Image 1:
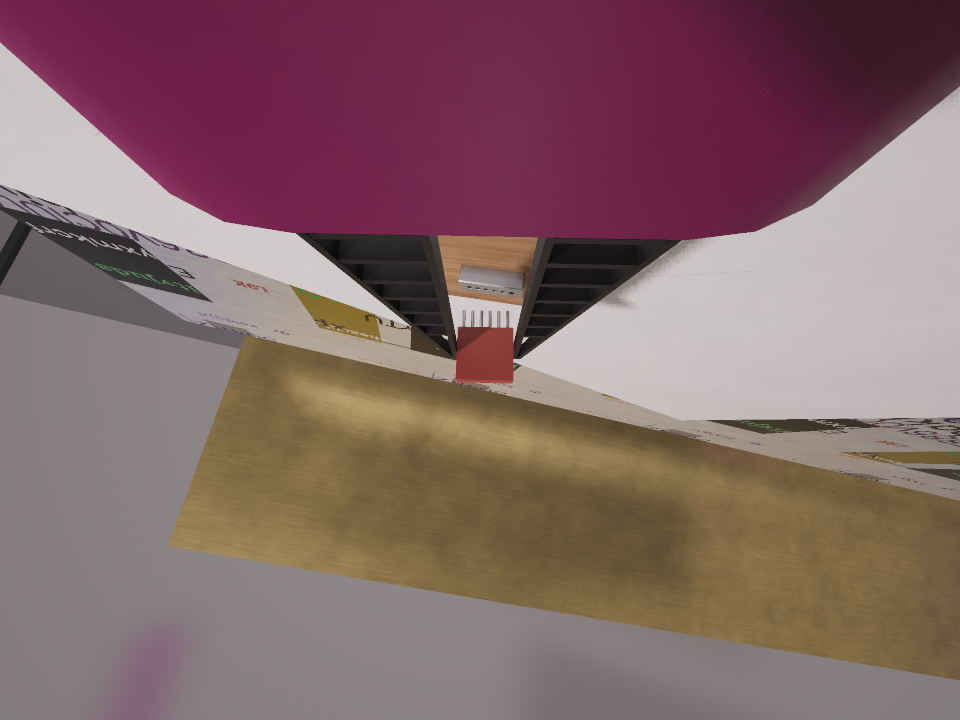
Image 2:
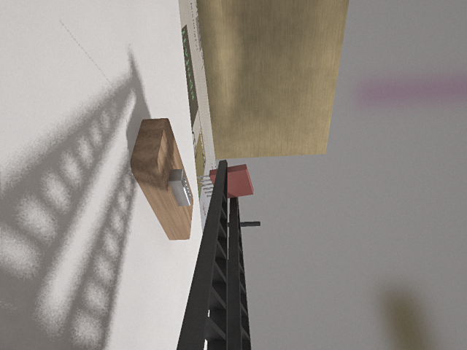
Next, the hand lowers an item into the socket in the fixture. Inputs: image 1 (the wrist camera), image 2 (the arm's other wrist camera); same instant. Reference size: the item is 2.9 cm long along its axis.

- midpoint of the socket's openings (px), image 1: (490, 290)
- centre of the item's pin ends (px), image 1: (485, 311)
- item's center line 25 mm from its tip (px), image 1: (484, 371)
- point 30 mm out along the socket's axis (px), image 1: (475, 359)
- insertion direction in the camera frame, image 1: [0.20, -0.95, 0.25]
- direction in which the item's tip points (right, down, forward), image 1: [0.02, -0.96, 0.27]
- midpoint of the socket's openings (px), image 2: (187, 188)
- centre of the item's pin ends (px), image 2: (202, 187)
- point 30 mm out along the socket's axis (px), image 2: (236, 185)
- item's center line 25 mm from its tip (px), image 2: (243, 180)
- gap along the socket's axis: 9.3 mm
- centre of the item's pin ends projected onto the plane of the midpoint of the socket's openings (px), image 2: (187, 188)
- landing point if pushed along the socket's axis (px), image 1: (490, 290)

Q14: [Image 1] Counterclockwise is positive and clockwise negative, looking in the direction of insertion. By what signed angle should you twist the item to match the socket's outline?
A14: +5°

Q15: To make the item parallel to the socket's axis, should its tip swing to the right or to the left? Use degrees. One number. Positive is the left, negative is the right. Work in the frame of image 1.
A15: -10

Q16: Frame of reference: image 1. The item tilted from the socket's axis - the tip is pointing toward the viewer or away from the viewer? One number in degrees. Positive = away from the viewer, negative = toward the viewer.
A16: 1

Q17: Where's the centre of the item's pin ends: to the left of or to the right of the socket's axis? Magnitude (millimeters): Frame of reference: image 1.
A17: 0.0 mm

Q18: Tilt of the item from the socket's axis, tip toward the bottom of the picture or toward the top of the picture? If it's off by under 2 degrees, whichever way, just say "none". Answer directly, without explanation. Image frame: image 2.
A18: down

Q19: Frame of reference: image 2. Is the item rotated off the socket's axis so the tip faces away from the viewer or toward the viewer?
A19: away

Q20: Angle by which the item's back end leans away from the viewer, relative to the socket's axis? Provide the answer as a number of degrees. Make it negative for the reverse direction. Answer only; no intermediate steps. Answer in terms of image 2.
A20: -8
